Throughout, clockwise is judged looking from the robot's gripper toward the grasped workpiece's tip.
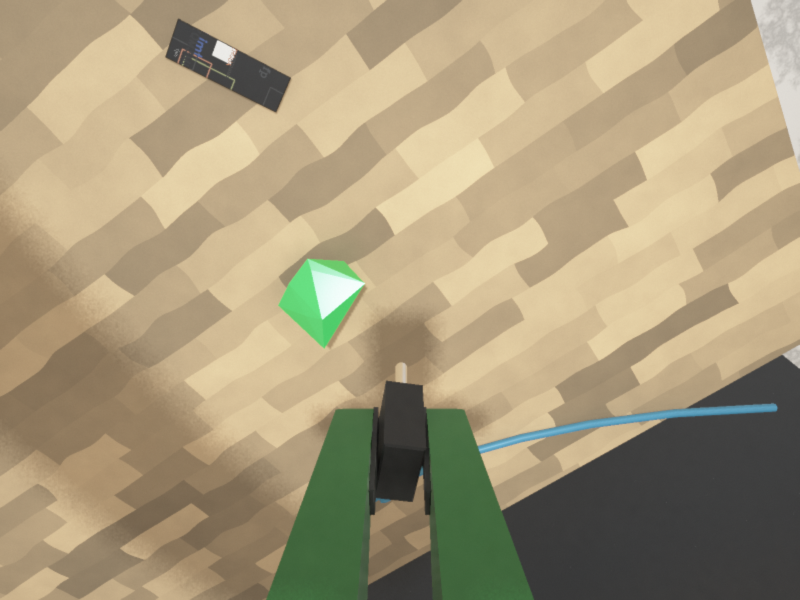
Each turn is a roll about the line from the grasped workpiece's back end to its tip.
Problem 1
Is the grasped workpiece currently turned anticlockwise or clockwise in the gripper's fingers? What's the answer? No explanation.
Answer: Clockwise
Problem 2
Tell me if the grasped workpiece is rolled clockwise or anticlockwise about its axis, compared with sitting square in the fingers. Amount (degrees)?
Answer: 9.2 degrees clockwise
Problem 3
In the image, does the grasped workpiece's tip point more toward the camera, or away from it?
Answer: Away
